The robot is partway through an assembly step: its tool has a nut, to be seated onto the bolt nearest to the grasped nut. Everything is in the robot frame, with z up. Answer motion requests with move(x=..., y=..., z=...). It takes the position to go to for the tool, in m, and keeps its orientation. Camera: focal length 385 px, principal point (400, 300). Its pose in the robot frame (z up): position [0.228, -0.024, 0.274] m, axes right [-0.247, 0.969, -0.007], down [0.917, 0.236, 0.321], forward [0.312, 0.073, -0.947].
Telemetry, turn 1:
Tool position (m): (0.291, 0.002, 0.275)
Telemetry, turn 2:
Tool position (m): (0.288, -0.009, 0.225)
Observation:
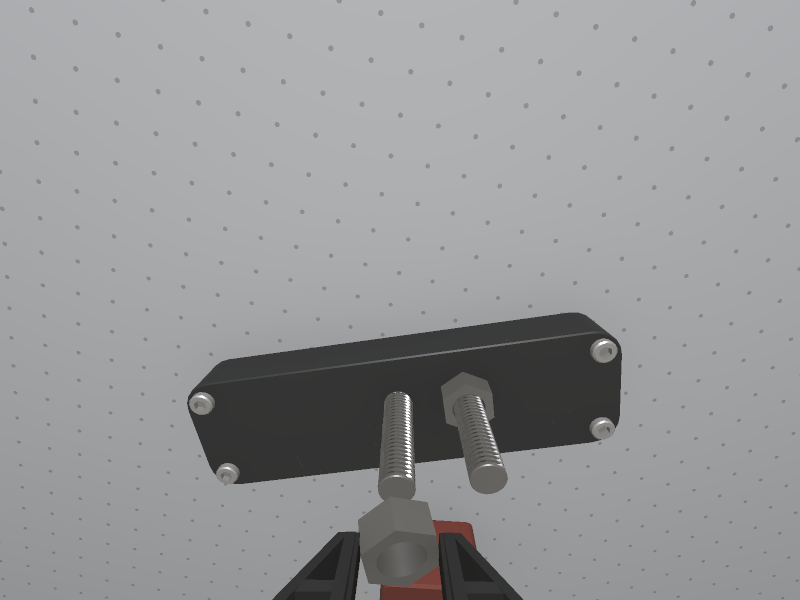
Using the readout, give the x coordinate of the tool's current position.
0.288 m

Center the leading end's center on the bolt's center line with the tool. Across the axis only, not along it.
move(x=0.289, y=-0.009, z=0.225)

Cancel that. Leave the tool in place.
move(x=0.288, y=-0.009, z=0.225)

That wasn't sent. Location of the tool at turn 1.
(0.291, 0.002, 0.275)
